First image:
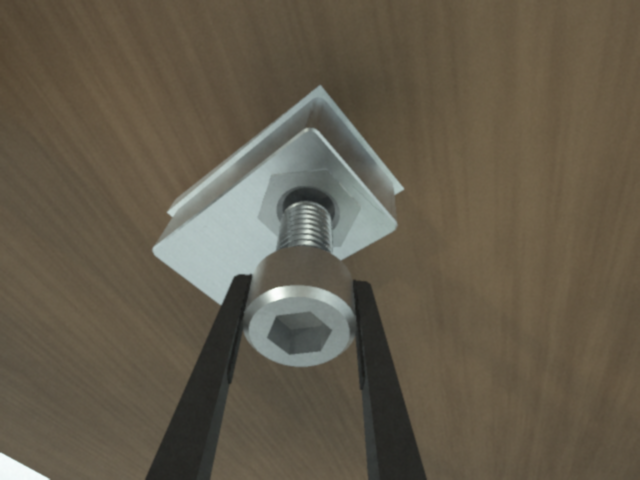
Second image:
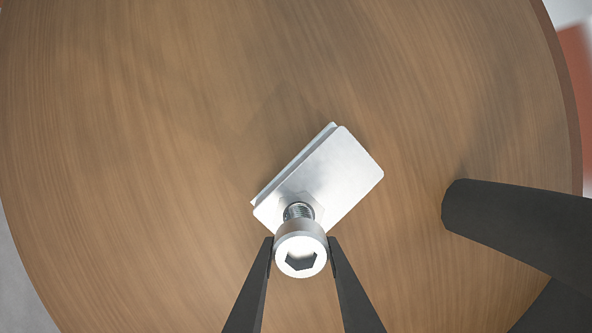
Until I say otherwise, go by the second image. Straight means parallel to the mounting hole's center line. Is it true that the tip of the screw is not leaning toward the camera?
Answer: No
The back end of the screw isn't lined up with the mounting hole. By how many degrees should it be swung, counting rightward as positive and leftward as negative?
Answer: +5°
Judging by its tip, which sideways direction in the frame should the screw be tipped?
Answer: Left
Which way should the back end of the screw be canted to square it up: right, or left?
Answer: It should be canted right.
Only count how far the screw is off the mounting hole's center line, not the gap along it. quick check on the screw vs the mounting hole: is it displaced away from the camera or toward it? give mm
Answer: toward the camera, 1.7 mm
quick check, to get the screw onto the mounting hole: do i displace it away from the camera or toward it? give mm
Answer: away from the camera, 1.7 mm
